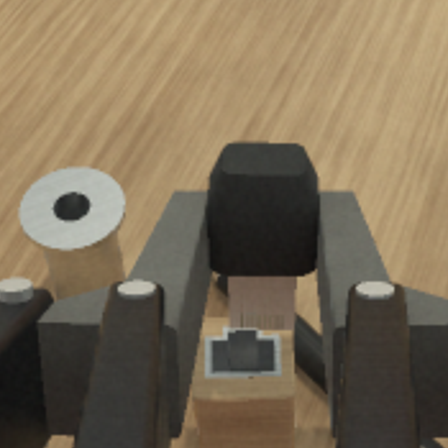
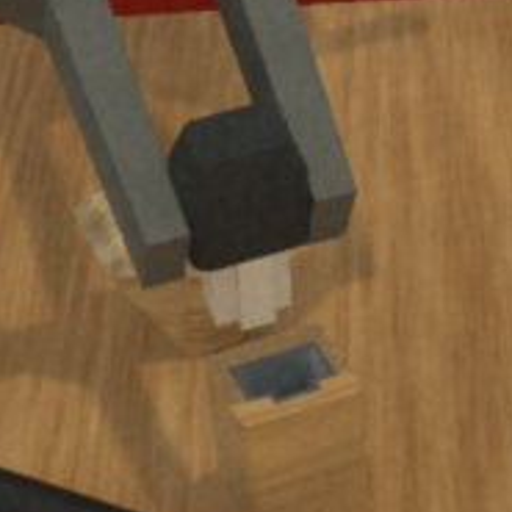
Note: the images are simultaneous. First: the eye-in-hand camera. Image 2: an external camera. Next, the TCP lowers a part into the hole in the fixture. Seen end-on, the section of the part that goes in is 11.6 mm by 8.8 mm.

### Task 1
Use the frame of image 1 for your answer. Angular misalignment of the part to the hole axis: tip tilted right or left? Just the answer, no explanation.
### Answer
Left
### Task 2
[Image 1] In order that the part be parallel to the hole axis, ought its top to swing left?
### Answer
Yes
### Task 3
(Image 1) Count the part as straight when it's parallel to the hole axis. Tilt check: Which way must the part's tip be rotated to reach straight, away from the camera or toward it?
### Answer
The tip must be rotated 13° away from the camera.
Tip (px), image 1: (262, 317)
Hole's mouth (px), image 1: (242, 356)
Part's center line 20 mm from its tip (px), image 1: (263, 231)
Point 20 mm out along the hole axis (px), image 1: (239, 296)
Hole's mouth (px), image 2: (281, 371)
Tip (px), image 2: (247, 300)
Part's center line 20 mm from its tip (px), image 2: (240, 207)
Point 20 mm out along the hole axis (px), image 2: (269, 264)
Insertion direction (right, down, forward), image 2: [0.07, 0.78, 0.62]
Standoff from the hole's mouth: 14 mm
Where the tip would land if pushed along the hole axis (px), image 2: (256, 376)
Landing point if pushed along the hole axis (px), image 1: (263, 359)
